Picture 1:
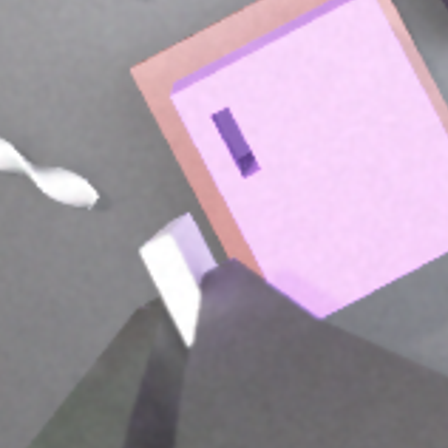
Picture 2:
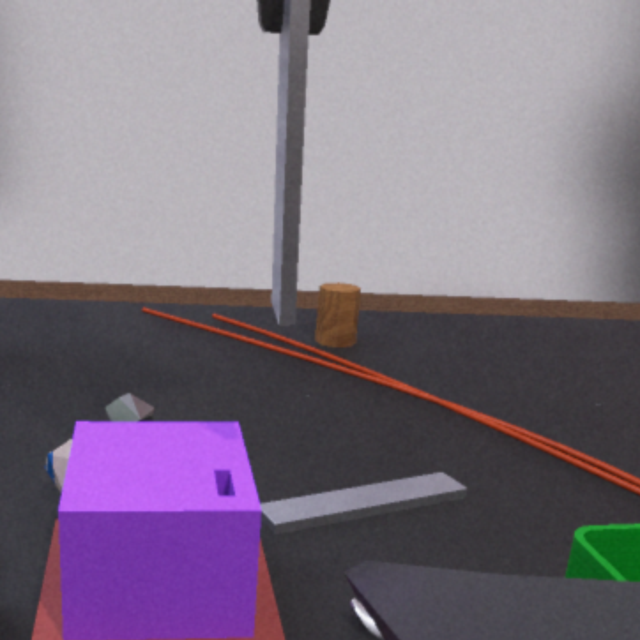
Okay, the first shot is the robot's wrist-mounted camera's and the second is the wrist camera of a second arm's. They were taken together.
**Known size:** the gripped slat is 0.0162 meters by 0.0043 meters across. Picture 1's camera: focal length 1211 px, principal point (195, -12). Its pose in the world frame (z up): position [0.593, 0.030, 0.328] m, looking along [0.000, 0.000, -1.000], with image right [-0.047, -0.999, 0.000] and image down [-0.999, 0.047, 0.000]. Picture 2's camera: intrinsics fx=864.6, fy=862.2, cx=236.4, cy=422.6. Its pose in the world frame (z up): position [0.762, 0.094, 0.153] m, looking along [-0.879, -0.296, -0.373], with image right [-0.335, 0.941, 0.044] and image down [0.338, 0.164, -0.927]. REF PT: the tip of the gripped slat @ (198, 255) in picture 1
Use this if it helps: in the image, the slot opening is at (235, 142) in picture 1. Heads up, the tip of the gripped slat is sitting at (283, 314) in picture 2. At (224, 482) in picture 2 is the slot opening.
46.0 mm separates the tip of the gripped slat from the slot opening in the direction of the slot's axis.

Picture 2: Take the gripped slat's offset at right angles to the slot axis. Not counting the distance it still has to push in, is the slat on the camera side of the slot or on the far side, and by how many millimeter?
On the far side, 12 mm.

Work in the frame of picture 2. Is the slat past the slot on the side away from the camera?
Yes

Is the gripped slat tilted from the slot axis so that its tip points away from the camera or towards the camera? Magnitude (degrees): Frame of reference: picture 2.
Away, 9°
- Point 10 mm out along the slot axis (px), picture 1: (237, 148)
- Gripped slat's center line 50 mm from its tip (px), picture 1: (192, 276)
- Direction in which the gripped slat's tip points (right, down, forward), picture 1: [0.02, 0.15, 0.99]
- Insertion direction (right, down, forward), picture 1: [0.00, 0.00, 1.00]
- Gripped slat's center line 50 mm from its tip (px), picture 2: (290, 123)
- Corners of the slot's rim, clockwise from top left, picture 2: (213, 470), (230, 470), (235, 496), (218, 496)
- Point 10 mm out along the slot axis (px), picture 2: (225, 450)
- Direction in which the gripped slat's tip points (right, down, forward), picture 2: [-0.01, 0.86, 0.51]
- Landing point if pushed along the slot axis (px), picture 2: (273, 467)
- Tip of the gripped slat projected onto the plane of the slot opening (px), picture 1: (198, 211)

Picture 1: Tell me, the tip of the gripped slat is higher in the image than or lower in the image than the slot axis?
Lower

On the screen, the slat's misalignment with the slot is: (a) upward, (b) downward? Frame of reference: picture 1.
(b) downward

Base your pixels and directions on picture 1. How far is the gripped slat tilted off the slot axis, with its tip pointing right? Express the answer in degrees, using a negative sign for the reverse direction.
1
